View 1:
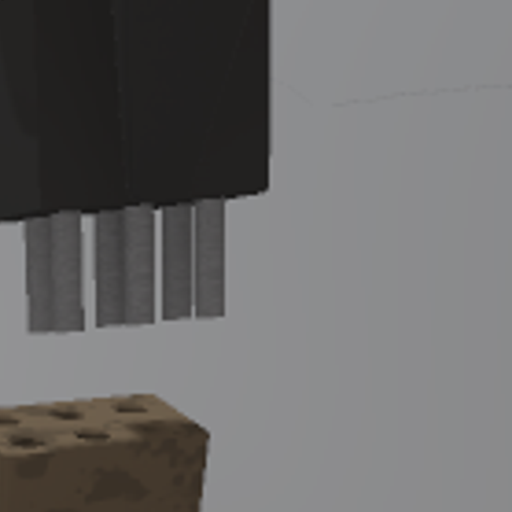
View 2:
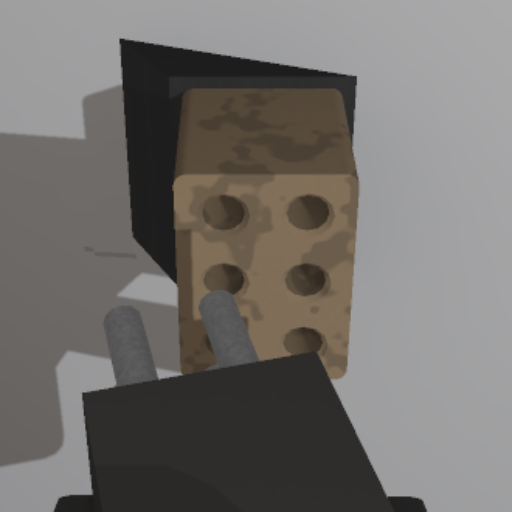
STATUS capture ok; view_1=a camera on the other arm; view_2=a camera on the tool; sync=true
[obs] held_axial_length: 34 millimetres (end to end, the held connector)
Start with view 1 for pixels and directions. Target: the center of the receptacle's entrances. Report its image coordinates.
x=81, y=423

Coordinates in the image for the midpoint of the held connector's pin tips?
x=124, y=325

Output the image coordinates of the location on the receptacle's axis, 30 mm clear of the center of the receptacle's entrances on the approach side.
x=103, y=152

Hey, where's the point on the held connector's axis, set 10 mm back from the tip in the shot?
x=123, y=229

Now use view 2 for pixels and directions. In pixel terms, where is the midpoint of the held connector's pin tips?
x=173, y=385

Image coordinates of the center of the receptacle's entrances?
x=264, y=283

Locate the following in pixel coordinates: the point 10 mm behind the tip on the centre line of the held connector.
x=198, y=472

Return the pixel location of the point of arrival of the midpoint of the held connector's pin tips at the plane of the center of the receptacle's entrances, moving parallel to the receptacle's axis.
x=181, y=288

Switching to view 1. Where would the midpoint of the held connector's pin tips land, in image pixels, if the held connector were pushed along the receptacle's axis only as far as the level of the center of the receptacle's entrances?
x=113, y=444

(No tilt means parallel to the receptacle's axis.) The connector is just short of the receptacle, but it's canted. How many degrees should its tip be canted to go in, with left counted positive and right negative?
+6°

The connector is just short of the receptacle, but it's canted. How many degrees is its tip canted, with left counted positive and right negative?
-6°

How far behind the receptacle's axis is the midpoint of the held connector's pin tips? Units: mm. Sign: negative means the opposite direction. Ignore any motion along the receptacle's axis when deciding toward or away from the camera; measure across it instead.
-7.3

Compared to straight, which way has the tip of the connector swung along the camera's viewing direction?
Toward the camera
